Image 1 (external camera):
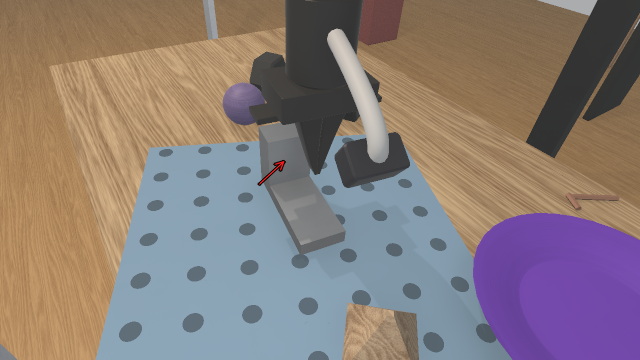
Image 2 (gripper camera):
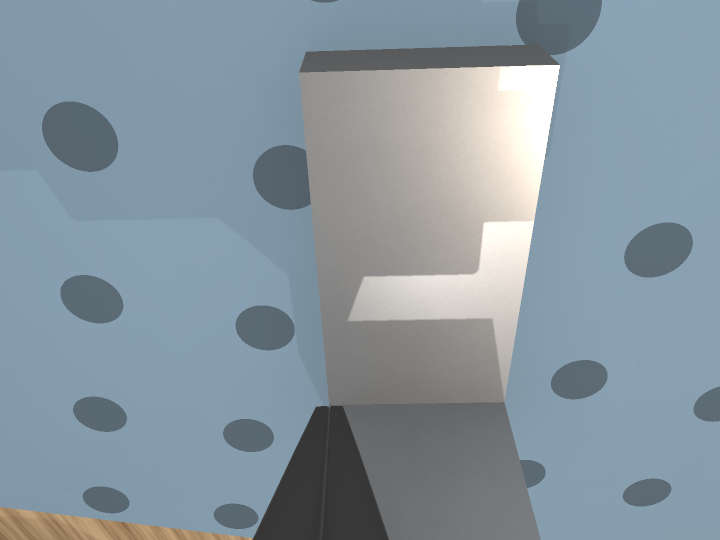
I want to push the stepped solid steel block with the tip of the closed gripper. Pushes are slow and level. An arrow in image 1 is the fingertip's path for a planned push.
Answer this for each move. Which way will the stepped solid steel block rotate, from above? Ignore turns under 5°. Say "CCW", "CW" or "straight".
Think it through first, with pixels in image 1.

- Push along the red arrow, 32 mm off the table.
Center of mass: (292, 177)
Path: (259, 184) to (283, 161)
Looking along the push, its line passes 18 mm left of the center of mass.
Pushing on the left turns it clockwise.
Answer: CW
